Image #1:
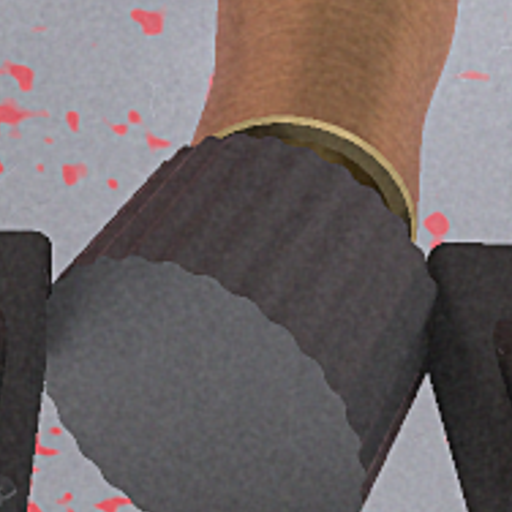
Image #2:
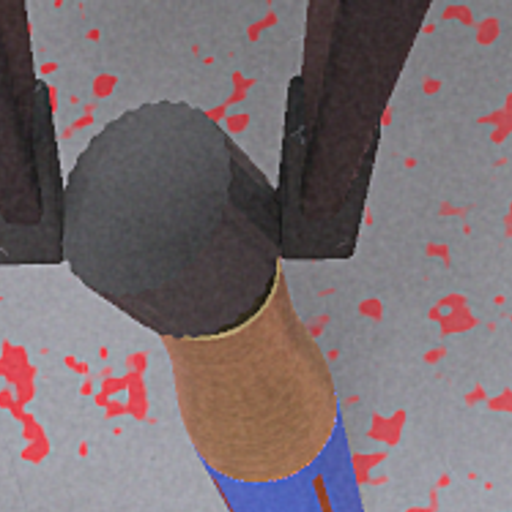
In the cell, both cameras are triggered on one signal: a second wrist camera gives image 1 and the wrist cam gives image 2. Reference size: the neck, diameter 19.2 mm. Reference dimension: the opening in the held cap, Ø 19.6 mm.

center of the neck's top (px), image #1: [292, 224]
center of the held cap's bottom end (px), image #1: [283, 275]
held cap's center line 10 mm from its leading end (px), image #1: [221, 366]
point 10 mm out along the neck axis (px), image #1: [275, 309]
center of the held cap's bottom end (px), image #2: [199, 248]
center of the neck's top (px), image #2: [208, 273]
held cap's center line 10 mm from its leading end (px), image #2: [160, 214]
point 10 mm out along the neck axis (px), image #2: [192, 232]
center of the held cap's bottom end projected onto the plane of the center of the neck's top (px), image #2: [208, 273]
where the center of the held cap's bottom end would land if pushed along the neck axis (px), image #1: [293, 224]
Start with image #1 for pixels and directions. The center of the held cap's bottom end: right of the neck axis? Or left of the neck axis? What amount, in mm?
0 mm
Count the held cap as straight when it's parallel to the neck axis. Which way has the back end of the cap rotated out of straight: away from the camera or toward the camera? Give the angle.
Away from the camera, 5°
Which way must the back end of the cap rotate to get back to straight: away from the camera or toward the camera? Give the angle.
Toward the camera, 5°
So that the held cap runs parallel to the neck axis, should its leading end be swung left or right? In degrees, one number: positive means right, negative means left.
-17
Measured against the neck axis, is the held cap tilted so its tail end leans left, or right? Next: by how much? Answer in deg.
left, 17°
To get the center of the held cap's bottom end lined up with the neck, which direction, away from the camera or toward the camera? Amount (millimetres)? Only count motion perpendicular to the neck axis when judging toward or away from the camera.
0 mm
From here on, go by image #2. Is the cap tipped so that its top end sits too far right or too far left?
left
